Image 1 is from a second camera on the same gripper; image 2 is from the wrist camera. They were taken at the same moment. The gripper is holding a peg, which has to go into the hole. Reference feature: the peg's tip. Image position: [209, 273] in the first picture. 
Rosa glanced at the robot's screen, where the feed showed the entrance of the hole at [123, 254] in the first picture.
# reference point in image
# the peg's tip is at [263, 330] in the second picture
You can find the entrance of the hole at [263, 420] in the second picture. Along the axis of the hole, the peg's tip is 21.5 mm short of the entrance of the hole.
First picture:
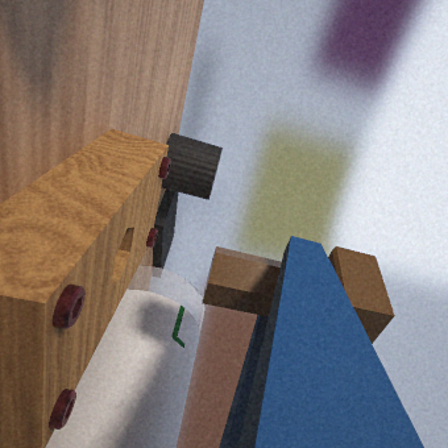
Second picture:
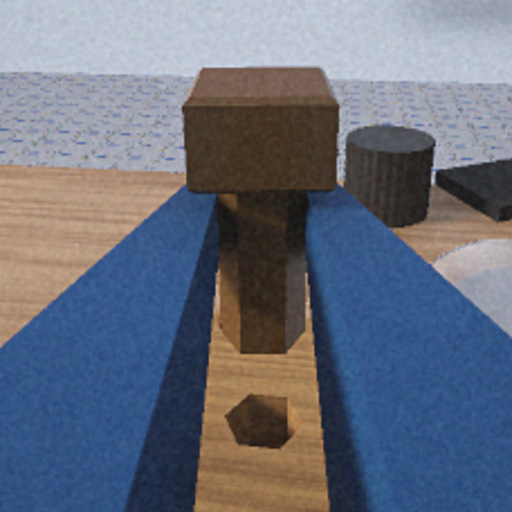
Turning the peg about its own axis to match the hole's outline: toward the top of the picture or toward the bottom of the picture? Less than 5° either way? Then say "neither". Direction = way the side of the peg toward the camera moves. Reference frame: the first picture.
up
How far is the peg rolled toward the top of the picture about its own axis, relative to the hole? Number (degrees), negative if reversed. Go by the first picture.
-8
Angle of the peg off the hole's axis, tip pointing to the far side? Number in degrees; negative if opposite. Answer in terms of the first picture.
0
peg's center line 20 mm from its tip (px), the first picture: [281, 289]
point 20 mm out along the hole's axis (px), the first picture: [203, 272]
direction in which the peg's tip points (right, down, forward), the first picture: [-0.94, -0.25, -0.22]
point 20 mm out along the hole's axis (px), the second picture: [263, 337]
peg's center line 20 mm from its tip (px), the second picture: [262, 234]
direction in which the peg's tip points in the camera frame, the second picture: [0.01, 0.92, 0.40]
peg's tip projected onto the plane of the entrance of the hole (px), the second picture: [263, 420]
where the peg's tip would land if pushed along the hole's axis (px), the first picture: [123, 254]
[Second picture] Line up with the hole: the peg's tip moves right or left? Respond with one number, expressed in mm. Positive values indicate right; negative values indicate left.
0
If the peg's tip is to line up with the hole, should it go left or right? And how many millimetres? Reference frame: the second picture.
0 mm
